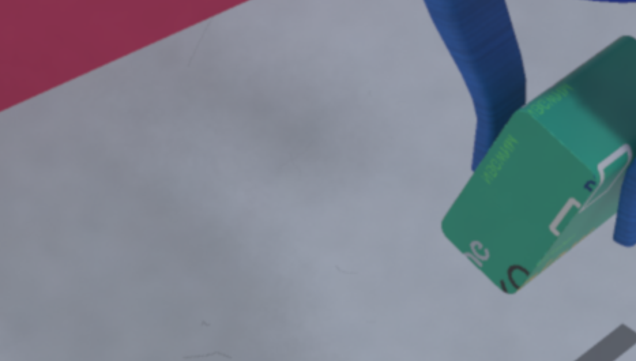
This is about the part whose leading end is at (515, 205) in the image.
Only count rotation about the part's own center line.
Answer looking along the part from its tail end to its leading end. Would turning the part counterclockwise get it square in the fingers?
no
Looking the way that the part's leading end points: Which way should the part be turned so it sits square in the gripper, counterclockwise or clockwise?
clockwise
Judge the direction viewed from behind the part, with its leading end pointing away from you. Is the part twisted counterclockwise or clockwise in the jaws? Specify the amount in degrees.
22 degrees counterclockwise
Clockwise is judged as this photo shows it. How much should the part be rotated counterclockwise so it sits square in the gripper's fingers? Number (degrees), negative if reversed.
22
